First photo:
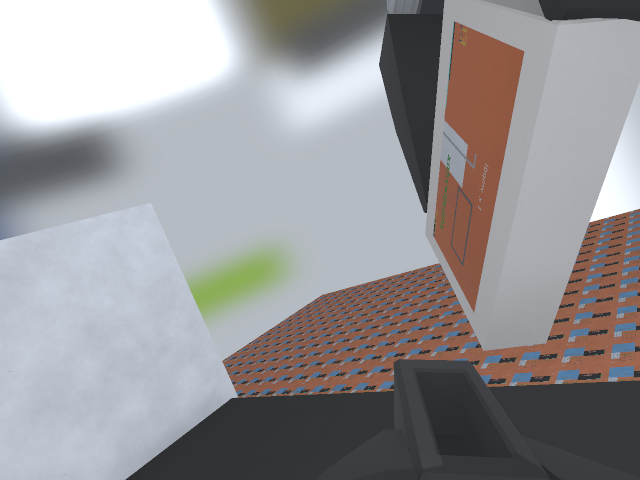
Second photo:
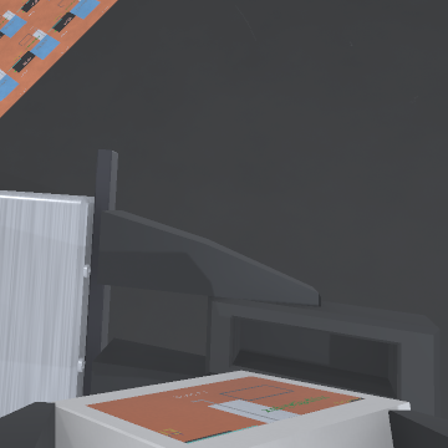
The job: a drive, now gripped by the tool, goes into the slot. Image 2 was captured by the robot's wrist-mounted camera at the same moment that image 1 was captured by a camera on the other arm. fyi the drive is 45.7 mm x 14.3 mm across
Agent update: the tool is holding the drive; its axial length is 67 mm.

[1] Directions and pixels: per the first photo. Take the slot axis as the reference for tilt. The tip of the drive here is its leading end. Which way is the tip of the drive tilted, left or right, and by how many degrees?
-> Left, 7 degrees

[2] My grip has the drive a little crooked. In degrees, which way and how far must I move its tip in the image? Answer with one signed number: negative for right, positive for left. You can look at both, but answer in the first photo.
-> -7°

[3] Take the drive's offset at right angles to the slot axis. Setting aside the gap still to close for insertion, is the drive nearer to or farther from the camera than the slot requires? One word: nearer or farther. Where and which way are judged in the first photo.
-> farther

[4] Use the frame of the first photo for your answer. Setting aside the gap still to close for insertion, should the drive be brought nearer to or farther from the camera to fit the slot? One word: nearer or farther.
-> nearer

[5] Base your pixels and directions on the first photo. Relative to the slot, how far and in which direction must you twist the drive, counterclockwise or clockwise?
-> Twist it 9° clockwise.

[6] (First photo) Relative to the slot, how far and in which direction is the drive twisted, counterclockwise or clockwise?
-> It's twisted 9° counterclockwise.

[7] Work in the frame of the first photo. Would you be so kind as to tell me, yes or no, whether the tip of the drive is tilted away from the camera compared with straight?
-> Yes

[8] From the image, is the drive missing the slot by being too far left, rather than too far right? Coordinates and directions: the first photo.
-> No
